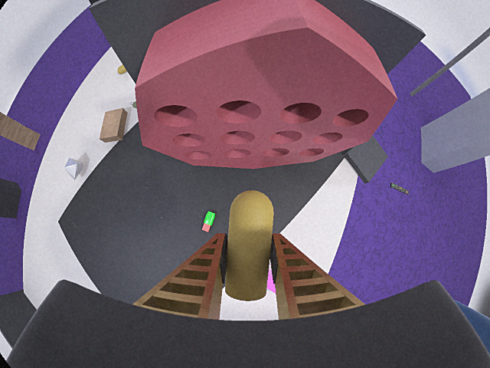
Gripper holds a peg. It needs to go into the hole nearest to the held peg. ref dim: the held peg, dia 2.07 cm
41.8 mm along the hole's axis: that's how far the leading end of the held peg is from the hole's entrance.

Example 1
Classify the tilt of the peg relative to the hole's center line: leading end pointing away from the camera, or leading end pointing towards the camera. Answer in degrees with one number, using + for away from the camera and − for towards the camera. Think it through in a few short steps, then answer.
If it were straight, the peg would be seen about 83° from end-on
It's seen about 86° from end-on
Its back end leans 86 - 83 = 3° away from the camera, so its leading end points towards the camera
=> -3
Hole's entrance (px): (238, 113)
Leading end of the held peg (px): (253, 190)
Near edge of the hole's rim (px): (237, 100)
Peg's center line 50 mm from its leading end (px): (245, 289)
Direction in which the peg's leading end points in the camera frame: [0.08, -0.99, 0.12]
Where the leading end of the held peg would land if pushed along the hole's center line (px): (248, 112)
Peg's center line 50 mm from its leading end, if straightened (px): (259, 291)
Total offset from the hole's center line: 5.3 mm
